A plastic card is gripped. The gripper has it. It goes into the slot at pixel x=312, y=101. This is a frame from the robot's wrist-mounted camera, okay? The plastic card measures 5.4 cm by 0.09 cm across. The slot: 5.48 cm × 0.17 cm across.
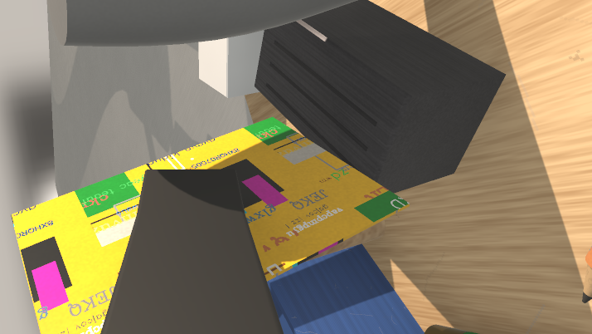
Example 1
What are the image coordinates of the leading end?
[330, 153]
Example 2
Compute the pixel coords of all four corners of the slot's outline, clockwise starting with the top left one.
[271, 62], [366, 146], [364, 150], [270, 66]
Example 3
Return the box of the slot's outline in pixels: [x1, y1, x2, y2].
[270, 62, 366, 150]
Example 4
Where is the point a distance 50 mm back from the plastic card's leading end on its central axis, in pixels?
[174, 221]
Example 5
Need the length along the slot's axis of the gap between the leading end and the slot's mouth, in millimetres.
15 mm
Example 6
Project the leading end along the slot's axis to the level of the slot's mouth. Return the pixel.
[370, 143]
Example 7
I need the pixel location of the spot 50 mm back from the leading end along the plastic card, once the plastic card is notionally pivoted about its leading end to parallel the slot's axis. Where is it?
[168, 197]
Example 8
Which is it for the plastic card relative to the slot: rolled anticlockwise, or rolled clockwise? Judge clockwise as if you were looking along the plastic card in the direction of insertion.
anticlockwise
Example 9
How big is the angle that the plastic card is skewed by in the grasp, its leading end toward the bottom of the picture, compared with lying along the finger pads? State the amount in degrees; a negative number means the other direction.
-6.4
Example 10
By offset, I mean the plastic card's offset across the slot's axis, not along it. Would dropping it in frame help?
No
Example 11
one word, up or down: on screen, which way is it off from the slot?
down
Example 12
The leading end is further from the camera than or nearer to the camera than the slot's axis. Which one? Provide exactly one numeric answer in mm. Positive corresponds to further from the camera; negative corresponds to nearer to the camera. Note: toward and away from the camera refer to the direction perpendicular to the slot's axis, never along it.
-22
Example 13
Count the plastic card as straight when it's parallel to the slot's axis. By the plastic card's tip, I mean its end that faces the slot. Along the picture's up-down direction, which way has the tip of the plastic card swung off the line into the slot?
Upward
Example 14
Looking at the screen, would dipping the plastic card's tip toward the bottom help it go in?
Yes
